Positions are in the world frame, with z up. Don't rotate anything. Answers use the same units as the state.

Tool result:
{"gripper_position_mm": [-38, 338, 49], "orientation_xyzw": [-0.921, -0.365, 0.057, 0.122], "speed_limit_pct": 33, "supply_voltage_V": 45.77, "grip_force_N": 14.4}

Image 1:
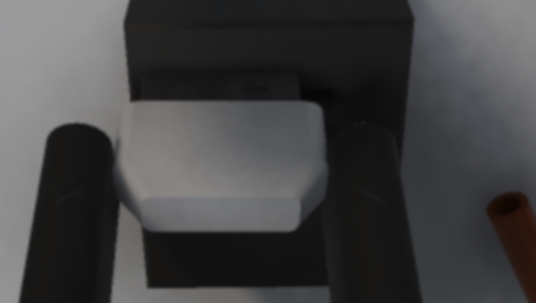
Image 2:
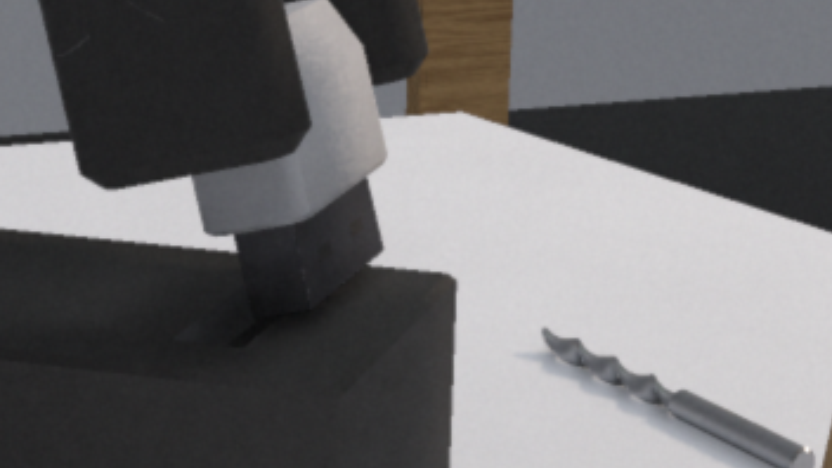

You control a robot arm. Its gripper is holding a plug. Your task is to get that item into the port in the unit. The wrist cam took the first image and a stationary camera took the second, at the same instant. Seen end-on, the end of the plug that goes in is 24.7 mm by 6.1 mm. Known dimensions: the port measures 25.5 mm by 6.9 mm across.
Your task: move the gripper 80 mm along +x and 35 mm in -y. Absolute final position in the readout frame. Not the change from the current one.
[42, 303, 49]

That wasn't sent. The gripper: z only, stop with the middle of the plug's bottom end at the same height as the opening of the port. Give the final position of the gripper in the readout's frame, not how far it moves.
[-38, 338, 48]
